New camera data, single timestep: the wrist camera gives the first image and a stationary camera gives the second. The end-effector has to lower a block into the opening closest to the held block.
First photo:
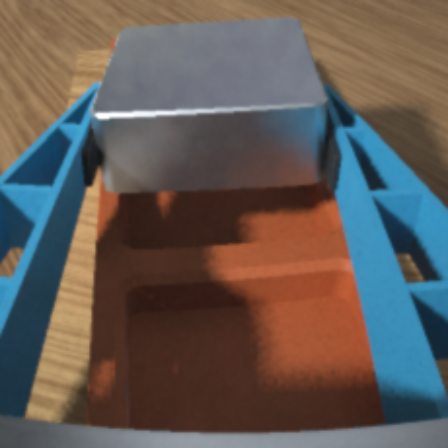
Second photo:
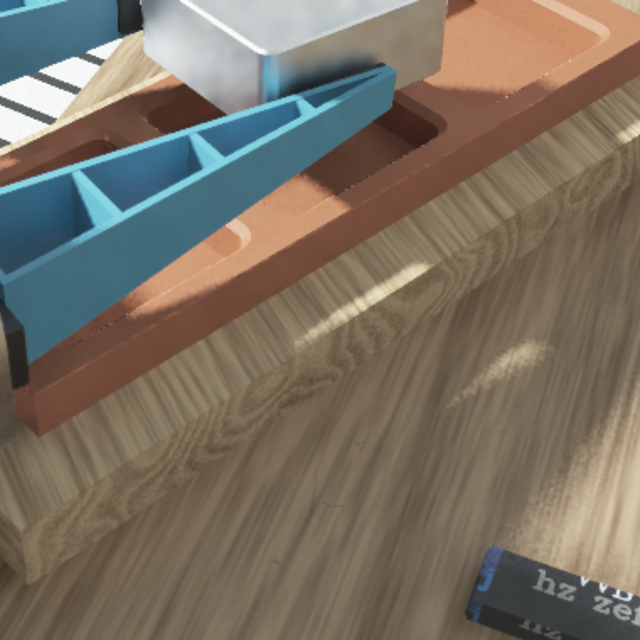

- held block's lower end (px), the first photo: [213, 132]
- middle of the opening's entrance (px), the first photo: [220, 177]
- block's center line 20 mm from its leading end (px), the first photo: [209, 68]
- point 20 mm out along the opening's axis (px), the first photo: [222, 118]
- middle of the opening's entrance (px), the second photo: [292, 117]
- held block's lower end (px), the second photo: [290, 60]
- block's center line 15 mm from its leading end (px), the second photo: [291, 4]
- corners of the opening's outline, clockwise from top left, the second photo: [139, 109], [295, 34], [446, 125], [289, 214]
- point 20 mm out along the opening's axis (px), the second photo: [297, 48]
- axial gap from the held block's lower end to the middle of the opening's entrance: 15 mm
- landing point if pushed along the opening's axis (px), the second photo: [286, 113]
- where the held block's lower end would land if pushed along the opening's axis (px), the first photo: [212, 177]
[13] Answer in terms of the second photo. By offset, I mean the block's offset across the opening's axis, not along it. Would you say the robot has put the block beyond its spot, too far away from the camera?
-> Yes
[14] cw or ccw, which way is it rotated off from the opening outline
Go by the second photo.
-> cw
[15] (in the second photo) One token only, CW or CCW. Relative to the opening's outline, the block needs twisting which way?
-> CCW
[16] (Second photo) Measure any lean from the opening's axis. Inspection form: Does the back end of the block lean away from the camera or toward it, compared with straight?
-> The back end leans 2.9° away from the camera.
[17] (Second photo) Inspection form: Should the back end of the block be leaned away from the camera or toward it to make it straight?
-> The back end should be leaned 2.9° toward the camera.
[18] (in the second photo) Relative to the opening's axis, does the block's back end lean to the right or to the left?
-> left
